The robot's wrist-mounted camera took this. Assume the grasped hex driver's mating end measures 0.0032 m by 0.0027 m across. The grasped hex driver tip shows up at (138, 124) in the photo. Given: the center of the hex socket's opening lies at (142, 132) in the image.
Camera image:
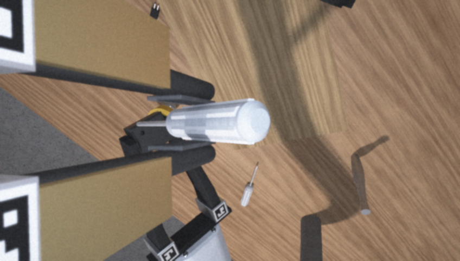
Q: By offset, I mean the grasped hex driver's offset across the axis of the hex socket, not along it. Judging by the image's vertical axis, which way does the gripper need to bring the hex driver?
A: Down
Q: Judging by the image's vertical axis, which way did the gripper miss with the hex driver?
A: Up
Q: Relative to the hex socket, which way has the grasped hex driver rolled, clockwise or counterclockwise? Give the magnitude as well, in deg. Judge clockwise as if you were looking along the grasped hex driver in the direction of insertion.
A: Unclear from this view: probably between 24° clockwise and 31° counterclockwise. I'd look again from closer, or from another side.
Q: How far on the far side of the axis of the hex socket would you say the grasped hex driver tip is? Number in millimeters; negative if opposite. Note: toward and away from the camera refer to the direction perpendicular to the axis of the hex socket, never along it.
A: -4
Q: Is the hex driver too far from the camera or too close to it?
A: Too close to the camera, by 4 mm.
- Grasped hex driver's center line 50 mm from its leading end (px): (165, 123)
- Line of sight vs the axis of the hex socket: 18°
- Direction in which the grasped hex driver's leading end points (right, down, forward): [-0.56, -0.01, 0.83]
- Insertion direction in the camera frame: [-0.56, -0.01, 0.83]
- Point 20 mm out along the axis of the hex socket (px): (151, 133)
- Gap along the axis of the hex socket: 4 mm
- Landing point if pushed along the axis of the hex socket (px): (136, 124)
